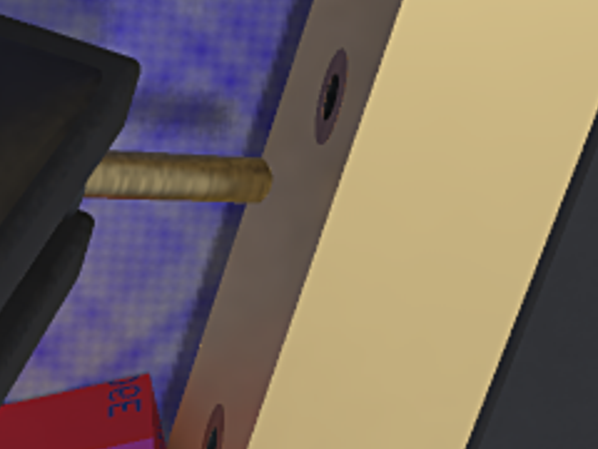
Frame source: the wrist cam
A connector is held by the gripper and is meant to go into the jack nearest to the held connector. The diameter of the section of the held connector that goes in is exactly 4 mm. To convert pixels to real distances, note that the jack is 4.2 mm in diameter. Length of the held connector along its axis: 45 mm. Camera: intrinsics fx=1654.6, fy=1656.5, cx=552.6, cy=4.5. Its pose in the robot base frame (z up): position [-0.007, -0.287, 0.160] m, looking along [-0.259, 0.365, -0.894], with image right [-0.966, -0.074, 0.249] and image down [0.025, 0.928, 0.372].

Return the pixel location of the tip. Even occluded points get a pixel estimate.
[264, 180]
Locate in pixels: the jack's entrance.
[331, 96]
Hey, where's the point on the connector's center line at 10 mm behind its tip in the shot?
[159, 176]
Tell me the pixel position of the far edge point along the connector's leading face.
[256, 179]
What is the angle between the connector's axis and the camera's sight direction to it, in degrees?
60
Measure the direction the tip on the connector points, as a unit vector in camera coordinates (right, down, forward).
[0.77, 0.10, 0.63]
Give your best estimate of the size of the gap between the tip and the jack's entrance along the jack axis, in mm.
4
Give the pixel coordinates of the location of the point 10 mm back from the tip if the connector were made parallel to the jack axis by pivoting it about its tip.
[151, 157]
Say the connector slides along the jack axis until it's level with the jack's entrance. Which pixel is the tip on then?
[303, 188]
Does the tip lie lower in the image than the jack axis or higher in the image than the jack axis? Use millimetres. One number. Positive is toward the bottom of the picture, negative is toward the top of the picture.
8
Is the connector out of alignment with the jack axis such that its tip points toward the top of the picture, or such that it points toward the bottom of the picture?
up
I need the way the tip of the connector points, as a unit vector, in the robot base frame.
[-0.90, 0.27, -0.33]
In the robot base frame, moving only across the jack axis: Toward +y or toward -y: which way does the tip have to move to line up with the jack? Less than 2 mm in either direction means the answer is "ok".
-y
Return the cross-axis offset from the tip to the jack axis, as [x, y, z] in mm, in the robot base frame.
[-2.4, -8.3, -1.0]
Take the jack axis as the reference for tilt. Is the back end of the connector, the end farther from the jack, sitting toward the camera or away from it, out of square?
Toward the camera
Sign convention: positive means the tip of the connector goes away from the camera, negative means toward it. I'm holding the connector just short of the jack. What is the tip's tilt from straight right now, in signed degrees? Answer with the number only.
18
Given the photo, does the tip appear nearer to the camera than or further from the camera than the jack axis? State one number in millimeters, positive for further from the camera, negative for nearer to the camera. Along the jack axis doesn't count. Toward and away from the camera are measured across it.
3
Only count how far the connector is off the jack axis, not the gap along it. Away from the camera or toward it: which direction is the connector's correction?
Toward the camera.
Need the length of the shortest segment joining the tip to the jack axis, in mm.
9
